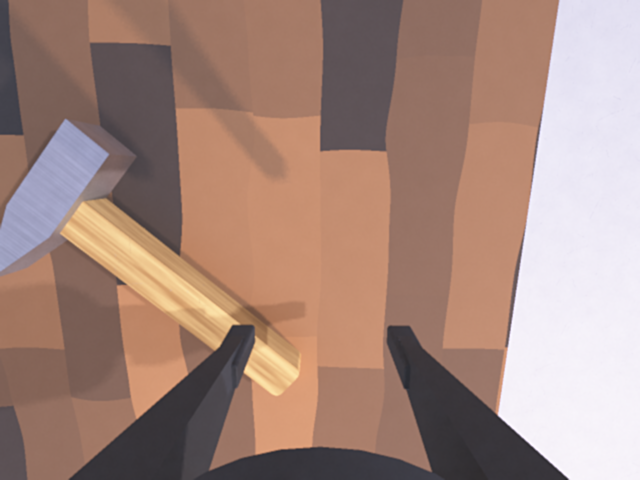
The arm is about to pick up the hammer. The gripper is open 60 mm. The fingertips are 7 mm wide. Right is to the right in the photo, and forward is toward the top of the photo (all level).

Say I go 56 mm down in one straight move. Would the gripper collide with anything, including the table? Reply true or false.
true
